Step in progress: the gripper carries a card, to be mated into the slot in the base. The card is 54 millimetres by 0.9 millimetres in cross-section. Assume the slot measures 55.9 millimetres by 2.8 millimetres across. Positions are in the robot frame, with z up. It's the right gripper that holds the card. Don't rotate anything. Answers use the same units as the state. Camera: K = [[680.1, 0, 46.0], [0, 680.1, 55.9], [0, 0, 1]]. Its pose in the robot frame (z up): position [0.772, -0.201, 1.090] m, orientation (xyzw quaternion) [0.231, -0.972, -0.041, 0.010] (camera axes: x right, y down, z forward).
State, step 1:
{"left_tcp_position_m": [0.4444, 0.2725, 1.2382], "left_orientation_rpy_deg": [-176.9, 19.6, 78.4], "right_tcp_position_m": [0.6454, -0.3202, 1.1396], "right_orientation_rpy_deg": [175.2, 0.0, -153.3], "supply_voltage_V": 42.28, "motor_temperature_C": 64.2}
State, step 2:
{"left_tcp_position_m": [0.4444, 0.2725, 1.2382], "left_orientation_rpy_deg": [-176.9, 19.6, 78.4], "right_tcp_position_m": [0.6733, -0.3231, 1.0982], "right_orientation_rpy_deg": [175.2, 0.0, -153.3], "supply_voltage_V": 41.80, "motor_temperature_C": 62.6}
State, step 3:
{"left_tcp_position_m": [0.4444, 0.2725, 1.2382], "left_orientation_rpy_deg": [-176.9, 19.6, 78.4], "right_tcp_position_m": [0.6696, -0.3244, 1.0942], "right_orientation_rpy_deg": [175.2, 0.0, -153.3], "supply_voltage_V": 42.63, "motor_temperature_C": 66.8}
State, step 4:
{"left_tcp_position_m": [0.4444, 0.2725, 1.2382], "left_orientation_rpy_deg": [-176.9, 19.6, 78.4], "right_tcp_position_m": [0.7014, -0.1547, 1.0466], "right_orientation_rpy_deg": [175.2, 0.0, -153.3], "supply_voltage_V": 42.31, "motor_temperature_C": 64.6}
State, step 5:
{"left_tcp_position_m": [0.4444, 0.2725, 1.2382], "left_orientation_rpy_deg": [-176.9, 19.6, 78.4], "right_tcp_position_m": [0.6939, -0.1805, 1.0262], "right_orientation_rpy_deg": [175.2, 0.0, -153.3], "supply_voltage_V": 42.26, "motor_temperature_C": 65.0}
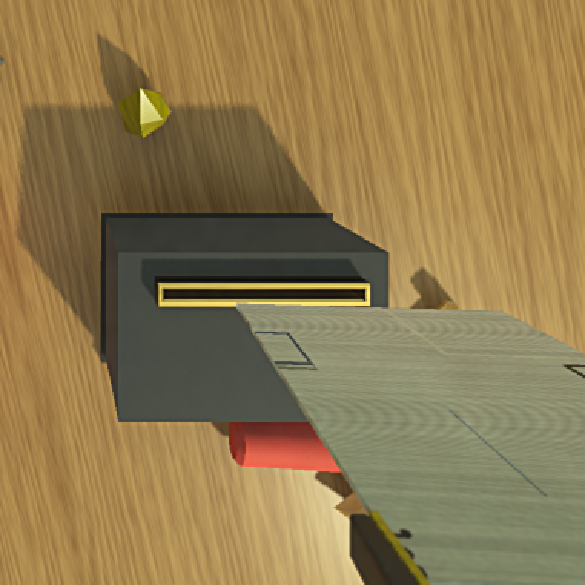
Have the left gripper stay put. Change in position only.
[0.0000, 0.0000, 0.0000]
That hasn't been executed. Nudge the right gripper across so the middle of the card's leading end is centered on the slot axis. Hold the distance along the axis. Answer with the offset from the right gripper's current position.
[-0.0001, 0.0151, 0.0011]
